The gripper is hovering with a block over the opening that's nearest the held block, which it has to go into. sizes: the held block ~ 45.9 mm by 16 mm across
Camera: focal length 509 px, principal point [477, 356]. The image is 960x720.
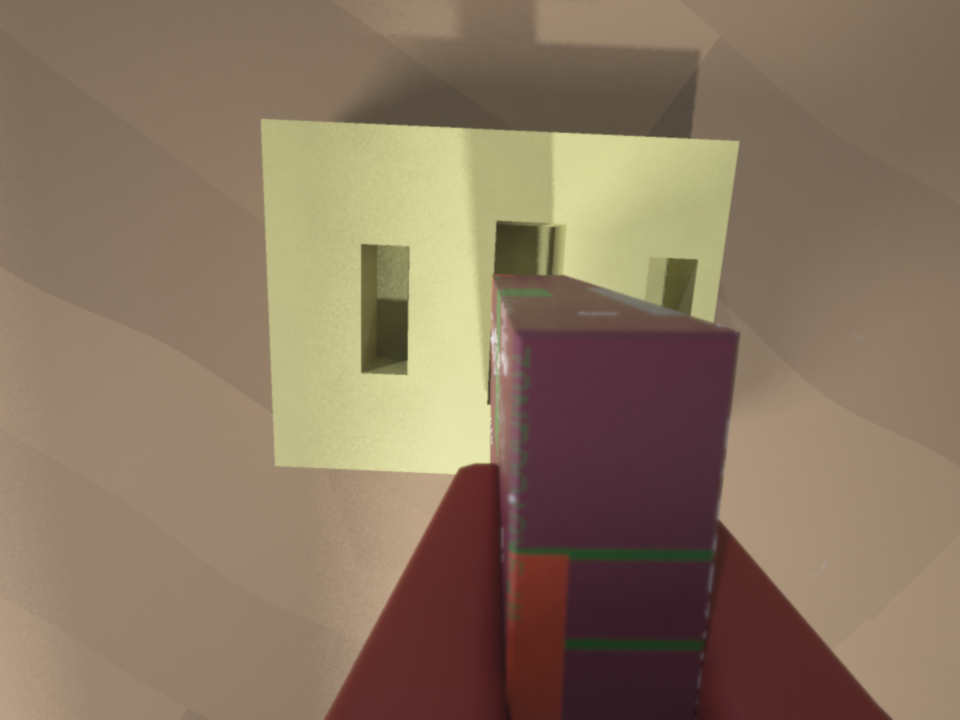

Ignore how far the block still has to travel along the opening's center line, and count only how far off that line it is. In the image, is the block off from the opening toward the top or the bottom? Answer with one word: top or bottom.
bottom
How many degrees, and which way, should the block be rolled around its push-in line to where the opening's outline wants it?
2.2° clockwise.
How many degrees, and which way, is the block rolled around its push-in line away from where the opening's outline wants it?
2.2° counterclockwise.
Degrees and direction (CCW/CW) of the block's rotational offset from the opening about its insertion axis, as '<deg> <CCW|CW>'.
2.2 CCW
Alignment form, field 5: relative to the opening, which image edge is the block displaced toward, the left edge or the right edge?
Left edge
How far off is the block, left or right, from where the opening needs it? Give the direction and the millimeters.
1.1 mm left
